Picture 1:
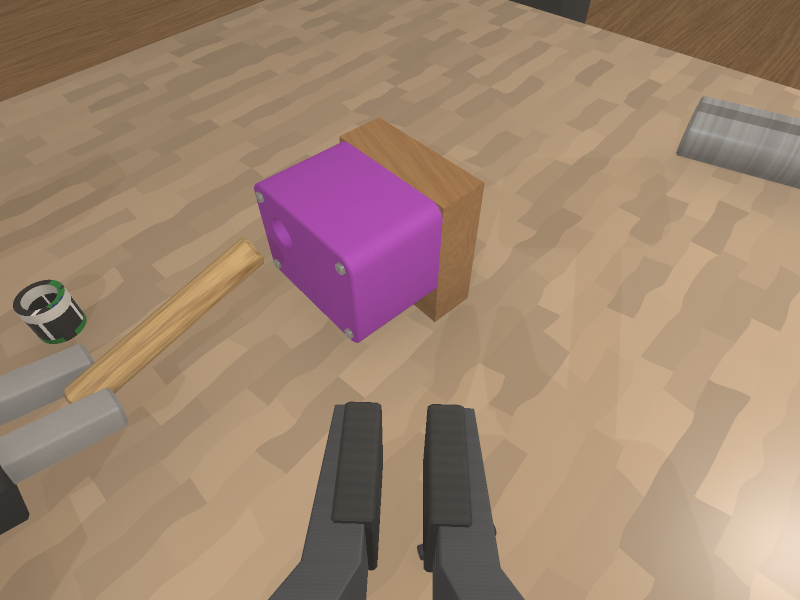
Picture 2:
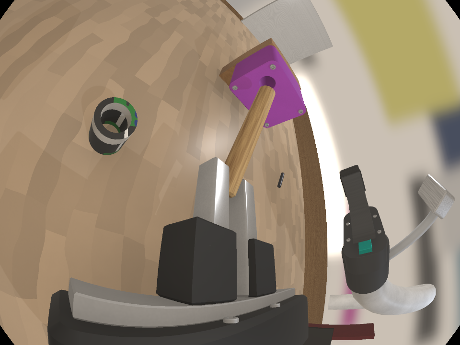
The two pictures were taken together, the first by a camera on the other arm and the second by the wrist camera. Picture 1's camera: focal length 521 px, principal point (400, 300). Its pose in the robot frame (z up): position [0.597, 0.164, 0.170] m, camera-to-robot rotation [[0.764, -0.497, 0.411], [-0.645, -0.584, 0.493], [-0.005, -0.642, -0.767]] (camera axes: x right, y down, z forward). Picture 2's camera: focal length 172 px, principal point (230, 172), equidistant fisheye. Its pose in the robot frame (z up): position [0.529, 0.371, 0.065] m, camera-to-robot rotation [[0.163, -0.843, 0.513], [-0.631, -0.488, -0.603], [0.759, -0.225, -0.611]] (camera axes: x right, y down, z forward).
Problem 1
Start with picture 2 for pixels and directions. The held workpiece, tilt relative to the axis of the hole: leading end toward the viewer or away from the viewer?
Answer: toward
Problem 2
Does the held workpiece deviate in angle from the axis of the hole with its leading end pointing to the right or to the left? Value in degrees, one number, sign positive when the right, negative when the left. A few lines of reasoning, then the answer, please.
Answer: Leading end at (267, 90)
50 mm back along its center line: (245, 142)
If it were straight, that would be at (267, 137)
The difference has a component of 22.9 px to the left
At about 1.68 px/mm, that's 22.9 / 1.68 = 13.6 mm
Its rear end leans asin(13.6 / 50) = 16° that way, so its leading end points to the right
So: 16
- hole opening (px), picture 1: (281, 233)
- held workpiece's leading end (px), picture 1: (255, 248)
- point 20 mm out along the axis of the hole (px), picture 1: (237, 257)
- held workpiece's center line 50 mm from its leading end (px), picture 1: (152, 336)
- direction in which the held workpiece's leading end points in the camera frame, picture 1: [0.72, -0.68, 0.16]
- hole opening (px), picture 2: (267, 83)
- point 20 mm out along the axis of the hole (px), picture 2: (267, 96)
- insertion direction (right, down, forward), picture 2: [0.15, -0.86, 0.50]
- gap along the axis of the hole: 12.3 mm
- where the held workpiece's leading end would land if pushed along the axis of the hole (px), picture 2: (267, 83)
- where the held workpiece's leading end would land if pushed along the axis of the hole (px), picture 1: (281, 233)
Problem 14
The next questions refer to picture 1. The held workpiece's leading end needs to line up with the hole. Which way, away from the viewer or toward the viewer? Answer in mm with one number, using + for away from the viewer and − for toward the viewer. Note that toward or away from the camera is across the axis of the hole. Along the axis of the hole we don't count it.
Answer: 0.0
